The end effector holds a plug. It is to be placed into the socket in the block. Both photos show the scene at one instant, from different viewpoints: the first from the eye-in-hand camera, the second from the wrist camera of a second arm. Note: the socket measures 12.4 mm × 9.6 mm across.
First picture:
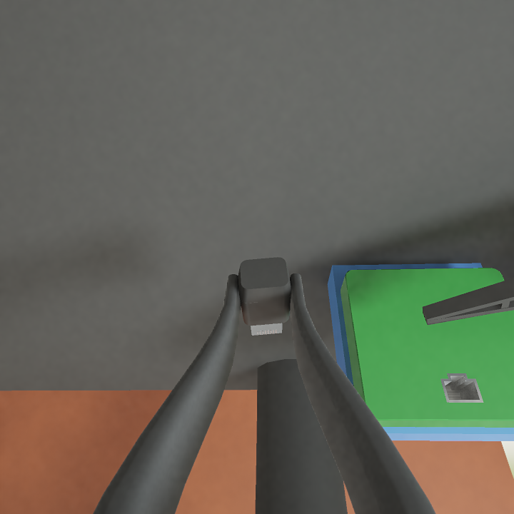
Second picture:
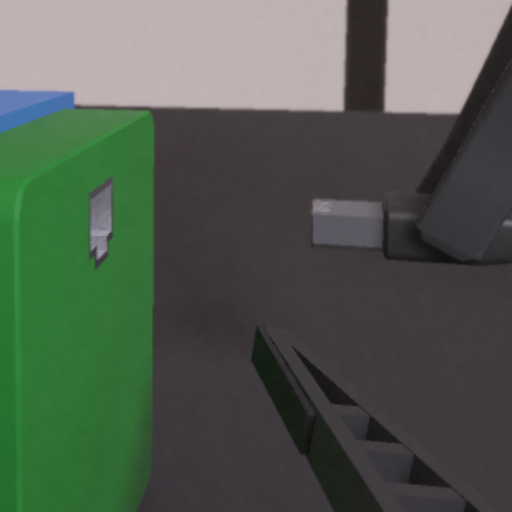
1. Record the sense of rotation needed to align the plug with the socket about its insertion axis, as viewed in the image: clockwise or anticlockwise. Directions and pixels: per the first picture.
clockwise
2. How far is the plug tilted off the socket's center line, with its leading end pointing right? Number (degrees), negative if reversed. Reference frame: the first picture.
0
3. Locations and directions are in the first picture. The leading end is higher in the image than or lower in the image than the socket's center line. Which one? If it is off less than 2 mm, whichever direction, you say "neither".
Higher
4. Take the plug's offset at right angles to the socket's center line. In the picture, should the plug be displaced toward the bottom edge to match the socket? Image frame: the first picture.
Yes
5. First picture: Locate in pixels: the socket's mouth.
(461, 390)
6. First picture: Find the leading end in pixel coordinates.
(266, 326)
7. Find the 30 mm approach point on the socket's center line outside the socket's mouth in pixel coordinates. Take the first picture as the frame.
(498, 368)
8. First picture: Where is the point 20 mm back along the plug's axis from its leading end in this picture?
(265, 303)
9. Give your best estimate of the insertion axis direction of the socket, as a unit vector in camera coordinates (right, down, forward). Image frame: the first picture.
[0.05, 0.56, 0.83]
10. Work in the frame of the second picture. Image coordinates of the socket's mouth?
(101, 216)
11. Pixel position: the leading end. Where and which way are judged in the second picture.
(312, 220)
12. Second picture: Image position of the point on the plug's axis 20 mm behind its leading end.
(407, 226)
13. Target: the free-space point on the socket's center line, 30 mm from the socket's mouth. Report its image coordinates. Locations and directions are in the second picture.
(314, 228)
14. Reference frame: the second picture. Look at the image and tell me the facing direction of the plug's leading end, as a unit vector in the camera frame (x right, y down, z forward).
[-0.96, -0.03, 0.28]
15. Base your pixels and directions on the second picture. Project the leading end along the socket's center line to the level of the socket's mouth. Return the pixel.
(186, 213)
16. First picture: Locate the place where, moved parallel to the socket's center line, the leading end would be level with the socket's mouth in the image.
(267, 351)
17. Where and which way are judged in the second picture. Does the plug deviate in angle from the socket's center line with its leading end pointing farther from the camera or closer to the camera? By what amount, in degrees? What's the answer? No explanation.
0 deg
